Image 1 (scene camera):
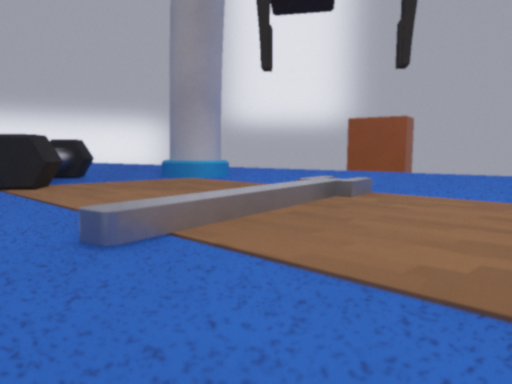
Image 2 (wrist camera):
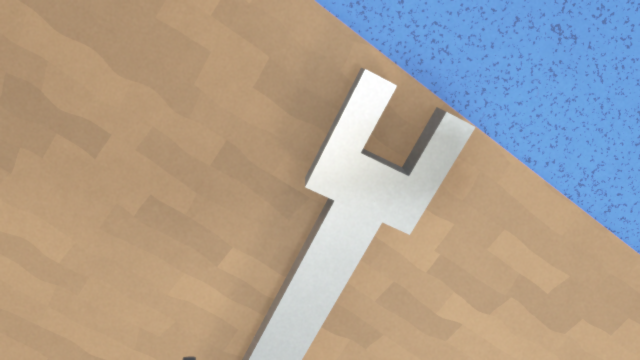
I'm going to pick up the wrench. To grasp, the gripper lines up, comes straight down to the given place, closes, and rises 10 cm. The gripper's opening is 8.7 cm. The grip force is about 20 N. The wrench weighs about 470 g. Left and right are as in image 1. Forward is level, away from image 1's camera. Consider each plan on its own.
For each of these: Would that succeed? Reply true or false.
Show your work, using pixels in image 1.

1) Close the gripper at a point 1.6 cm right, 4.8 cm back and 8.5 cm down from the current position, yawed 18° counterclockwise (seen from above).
Open fingertips: [301, 196] and [435, 194]
Their height above the table: 0.6 cm
Way in: a finger hits the wrench at [299, 186].
Answer: false

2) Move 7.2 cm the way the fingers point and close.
Open fingertips: [270, 169] and [392, 171]
Their height above the table: 1.8 cm
Way in: clear.
Between the pads: nothing. They close 0.7 cm short of it.
Answer: false

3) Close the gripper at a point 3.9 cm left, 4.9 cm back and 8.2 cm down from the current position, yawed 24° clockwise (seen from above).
Open fingertips: [224, 187] and [350, 196]
Their height above the table: 0.8 cm
Way in: clear.
The fingers overlap it by 0.4 cm from their tips.
Width at the pads: 1.9 cm
Once gripped, the pads press on it head-on.
Weight: about 470 g
Center of mass: [280, 194], 0.1 cm horizontally from the middle of where it's gripped
The pads can hold that.
Answer: true

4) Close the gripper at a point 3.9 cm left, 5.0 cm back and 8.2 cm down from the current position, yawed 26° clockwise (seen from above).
Open fingertips: [225, 187] and [349, 196]
Their height above the table: 0.8 cm
Way in: clear.
The fingers overlap it by 0.4 cm from their tips.
Width at the pads: 1.9 cm
Once gripped, the pads press on it head-on.
Weight: about 470 g
Center of mass: [280, 194], 0.0 cm horizontally from the middle of where it's gripped
The pads can hold that.
Answer: true

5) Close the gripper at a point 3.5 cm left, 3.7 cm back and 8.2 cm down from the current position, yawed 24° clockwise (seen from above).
Open fingertips: [230, 185] and [352, 193]
Their height above the table: 0.8 cm
Way in: clear.
The fingers overlap it by 0.3 cm from their tips.
Width at the pads: 1.9 cm
Once gripped, the pads press on it head-on.
Weight: about 470 g
Center of mass: [280, 194], 1.3 cm horizontally from the middle of where it's gripped
The pads can hold that.
Answer: true

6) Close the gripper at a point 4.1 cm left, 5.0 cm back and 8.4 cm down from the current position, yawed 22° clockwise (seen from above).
Open fingertips: [220, 190] and [348, 199]
Their height above the table: 0.6 cm
Way in: clear.
The fingers overlap it by 0.5 cm from their tips.
Width at the pads: 1.9 cm
Once gripped, the pads press on it head-on.
Weight: about 470 g
Center of mass: [280, 194], 0.1 cm horizontally from the middle of where it's gripped
The pads can hold that.
Answer: true

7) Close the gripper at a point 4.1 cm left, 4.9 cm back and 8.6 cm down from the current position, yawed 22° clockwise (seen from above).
Open fingertips: [220, 192] and [347, 202]
Their height above the table: 0.4 cm
Way in: clear.
The fingers overlap it by 0.7 cm from their tips.
Width at the pads: 1.9 cm
Once gripped, the pads press on it head-on.
Weight: about 470 g
Center of mass: [280, 194], 0.1 cm horizontally from the middle of where it's gripped
The pads can hold that.
Answer: true

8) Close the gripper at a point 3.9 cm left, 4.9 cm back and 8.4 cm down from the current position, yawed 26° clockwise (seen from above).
Open fingertips: [225, 189] and [348, 198]
Their height above the table: 0.7 cm
Way in: clear.
The fingers overlap it by 0.5 cm from their tips.
Width at the pads: 1.9 cm
Once gripped, the pads press on it head-on.
Weight: about 470 g
Center of mass: [280, 194], 0.0 cm horizontally from the middle of where it's gripped
The pads can hold that.
Answer: true
